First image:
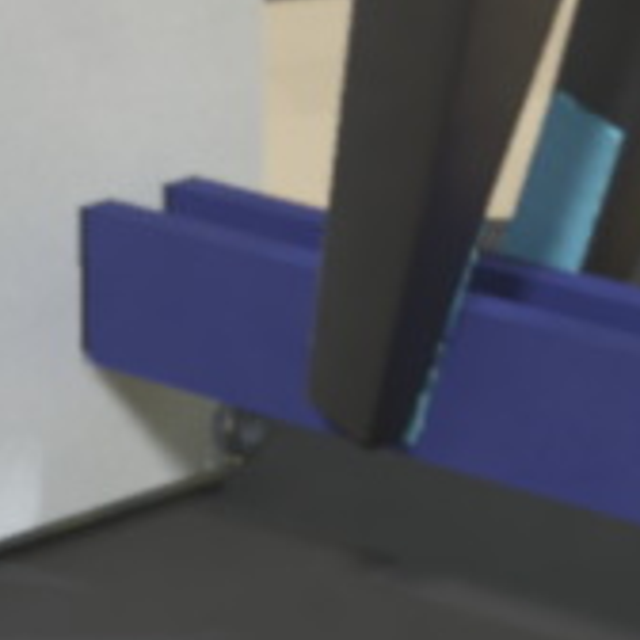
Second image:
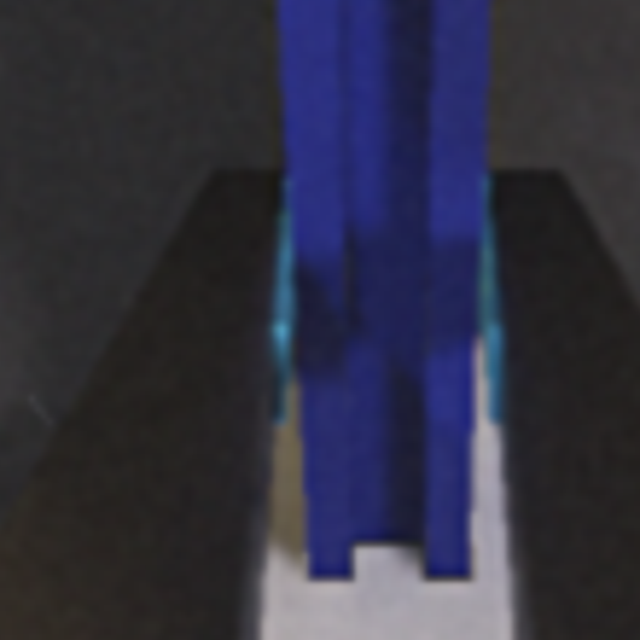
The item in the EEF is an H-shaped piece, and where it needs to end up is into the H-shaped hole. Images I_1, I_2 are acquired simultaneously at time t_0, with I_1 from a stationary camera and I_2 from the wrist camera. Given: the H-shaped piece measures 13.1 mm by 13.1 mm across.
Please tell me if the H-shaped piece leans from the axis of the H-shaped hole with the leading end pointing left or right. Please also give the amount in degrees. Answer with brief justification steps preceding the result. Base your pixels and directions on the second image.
Leading end at (389, 515)
50 mm back along its center line: (385, 77)
If it were straight, that would be at (388, 77)
The difference has a component of 2.2 px left
At about 14.83 px/mm, that's 2.2 / 14.83 = 0.1 mm
Its rear end leans asin(0.1 / 50) = 0° that way
Final answer: 0°
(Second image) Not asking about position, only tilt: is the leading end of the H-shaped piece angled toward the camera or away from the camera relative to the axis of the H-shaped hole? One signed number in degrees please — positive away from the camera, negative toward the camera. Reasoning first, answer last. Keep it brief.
If it were straight, the H-shaped piece would be seen about 36° from end-on
It's seen about 36° from end-on
Its rear end leans 36 - 36 = 0°
Final answer: 0
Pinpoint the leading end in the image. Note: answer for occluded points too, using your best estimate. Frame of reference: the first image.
(141, 268)
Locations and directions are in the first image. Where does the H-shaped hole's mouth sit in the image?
(139, 271)
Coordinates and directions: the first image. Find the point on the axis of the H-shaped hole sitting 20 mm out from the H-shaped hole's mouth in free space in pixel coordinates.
(316, 319)
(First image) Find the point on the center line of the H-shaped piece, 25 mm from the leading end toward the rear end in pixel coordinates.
(364, 329)
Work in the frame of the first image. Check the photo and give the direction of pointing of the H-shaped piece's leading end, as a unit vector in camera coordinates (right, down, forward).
[-0.74, -0.25, 0.62]
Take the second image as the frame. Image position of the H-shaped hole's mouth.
(389, 513)
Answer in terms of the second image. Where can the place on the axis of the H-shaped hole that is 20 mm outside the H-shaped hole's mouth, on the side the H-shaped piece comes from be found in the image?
(388, 359)
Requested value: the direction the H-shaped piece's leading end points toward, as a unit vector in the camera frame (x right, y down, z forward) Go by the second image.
[0.01, 0.70, 0.71]
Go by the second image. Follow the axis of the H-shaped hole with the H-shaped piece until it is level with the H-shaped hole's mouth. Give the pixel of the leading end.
(389, 516)
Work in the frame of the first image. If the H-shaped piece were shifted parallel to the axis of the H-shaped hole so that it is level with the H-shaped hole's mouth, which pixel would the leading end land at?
(139, 268)
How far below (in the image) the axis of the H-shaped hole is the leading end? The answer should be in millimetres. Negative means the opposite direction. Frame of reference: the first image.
-0.2
